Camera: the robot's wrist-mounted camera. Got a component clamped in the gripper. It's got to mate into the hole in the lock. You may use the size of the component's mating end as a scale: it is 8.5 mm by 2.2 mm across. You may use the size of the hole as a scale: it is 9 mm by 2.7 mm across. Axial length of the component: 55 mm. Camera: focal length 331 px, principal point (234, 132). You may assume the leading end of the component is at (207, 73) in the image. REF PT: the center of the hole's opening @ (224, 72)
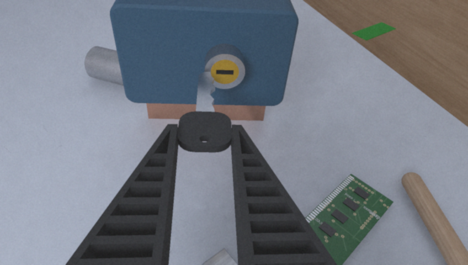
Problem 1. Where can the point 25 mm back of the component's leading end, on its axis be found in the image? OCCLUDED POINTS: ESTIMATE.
(206, 103)
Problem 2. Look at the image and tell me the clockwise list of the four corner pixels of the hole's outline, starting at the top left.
(216, 69), (233, 70), (233, 74), (216, 74)
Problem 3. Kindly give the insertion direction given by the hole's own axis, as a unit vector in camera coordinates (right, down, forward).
[-0.04, -0.68, 0.73]
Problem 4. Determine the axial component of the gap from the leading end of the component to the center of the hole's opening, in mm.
1
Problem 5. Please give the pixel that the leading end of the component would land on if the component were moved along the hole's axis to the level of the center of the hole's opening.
(207, 72)
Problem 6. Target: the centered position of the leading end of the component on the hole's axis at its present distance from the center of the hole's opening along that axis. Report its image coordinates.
(224, 73)
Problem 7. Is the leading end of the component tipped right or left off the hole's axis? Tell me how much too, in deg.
0°
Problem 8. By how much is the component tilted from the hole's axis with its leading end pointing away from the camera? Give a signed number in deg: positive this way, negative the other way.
1
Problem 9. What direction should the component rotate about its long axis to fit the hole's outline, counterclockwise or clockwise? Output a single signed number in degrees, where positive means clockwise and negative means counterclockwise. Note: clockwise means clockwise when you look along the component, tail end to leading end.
0
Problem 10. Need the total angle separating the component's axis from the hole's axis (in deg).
1
